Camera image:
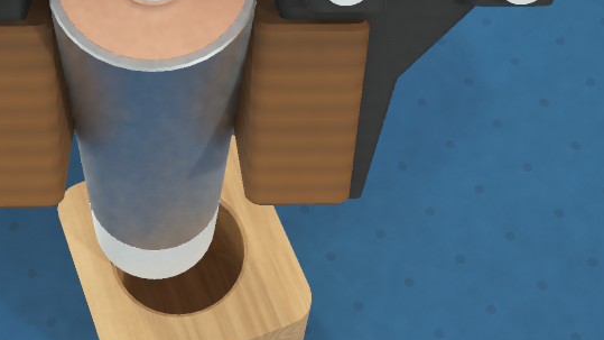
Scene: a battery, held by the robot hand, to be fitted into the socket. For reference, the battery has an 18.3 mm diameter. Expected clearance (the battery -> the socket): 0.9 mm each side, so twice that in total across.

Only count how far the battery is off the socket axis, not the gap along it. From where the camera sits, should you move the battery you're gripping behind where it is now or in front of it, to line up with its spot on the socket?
In front
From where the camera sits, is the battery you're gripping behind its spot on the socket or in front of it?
Behind
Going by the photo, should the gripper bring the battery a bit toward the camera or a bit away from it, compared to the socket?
A bit toward the camera, 4 mm.
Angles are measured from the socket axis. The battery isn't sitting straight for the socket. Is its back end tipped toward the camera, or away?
Toward
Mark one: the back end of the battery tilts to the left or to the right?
right
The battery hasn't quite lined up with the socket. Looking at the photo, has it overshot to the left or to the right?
It has overshot to the left.
